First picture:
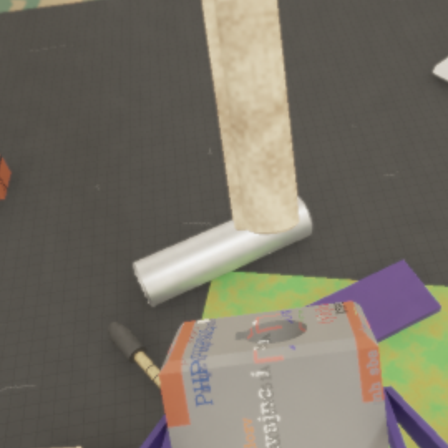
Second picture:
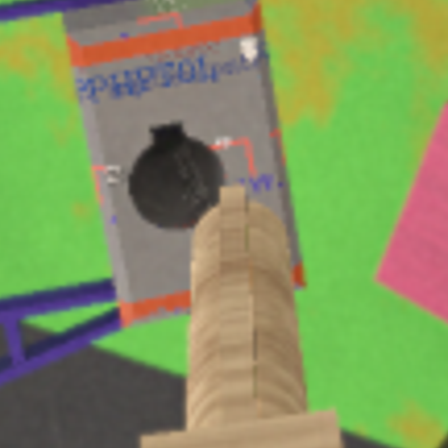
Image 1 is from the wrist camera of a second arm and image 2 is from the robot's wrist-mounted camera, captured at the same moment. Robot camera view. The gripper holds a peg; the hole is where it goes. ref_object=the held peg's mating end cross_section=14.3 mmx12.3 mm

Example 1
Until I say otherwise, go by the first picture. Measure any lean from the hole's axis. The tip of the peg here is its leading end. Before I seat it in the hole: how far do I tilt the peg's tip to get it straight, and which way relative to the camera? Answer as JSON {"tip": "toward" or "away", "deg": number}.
{"tip": "toward", "deg": 8}

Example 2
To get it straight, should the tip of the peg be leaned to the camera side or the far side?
Lean it 8° to the camera side.

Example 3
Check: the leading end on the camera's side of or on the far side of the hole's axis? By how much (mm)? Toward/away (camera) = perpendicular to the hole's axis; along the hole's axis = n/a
far side, 5.4 mm

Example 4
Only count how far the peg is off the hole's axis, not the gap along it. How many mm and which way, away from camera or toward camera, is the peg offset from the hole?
5.4 mm away from the camera.
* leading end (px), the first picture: (272, 226)
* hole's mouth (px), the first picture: (275, 331)
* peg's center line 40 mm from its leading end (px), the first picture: (249, 36)
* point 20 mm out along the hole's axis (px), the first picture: (263, 242)
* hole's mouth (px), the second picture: (177, 183)
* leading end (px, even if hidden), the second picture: (240, 242)
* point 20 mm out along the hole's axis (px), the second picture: (194, 229)
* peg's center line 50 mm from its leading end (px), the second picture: (248, 431)
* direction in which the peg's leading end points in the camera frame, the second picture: [-0.05, -0.26, 0.96]
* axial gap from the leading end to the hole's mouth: 22.3 mm
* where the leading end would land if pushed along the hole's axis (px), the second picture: (217, 190)
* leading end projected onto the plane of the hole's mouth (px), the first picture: (285, 321)

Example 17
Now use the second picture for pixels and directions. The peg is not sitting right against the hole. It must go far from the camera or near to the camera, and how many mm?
Near to the camera, by 3.2 mm.

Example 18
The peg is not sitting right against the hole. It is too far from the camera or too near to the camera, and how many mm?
Too far from the camera, by 3.2 mm.
